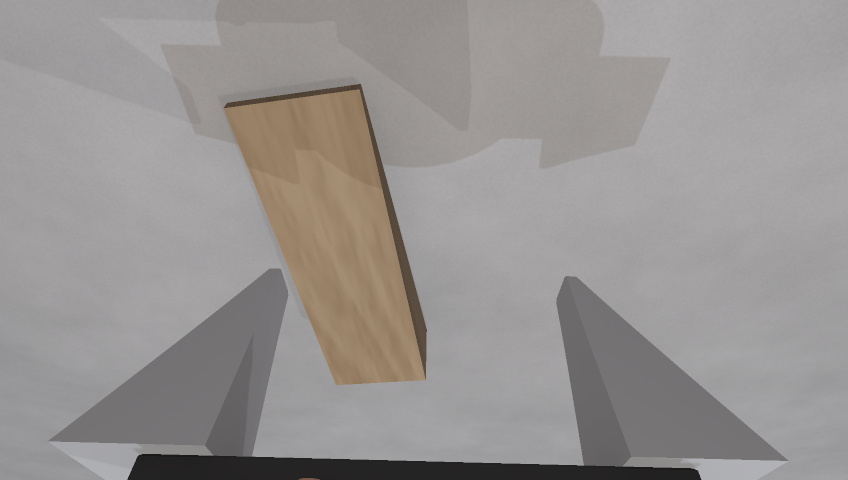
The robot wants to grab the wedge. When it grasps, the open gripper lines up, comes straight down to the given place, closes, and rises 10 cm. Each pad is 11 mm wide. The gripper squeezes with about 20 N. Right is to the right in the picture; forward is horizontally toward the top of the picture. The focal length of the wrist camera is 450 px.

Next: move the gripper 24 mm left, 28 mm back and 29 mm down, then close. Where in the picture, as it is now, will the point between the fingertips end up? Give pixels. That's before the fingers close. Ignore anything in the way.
(355, 268)

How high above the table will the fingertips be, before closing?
10 mm

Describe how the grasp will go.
It's held firmly, and lifts cleanly.

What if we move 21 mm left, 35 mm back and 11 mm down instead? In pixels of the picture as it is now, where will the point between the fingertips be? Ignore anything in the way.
(357, 324)

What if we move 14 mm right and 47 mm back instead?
(465, 375)
